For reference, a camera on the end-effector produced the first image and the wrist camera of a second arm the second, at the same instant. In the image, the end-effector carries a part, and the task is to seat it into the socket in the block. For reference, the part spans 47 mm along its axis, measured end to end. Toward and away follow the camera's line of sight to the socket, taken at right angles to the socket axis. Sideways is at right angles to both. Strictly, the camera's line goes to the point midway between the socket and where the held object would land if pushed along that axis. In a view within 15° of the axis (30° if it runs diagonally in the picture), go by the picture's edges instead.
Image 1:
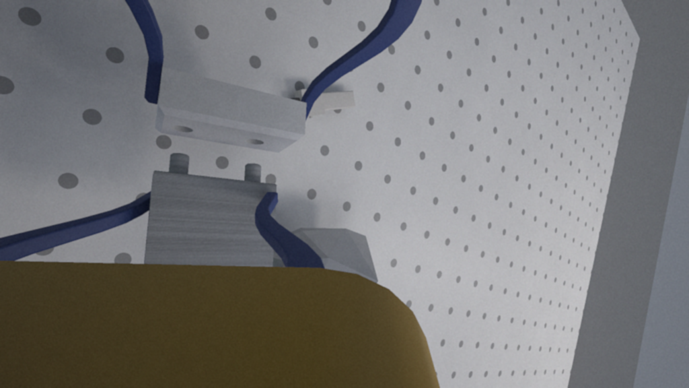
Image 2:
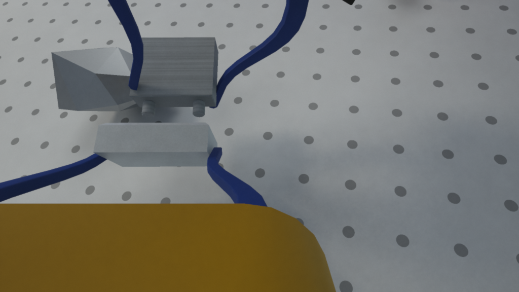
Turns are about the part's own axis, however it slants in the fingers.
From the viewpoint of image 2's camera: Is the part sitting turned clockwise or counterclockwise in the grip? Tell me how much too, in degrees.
30° counterclockwise
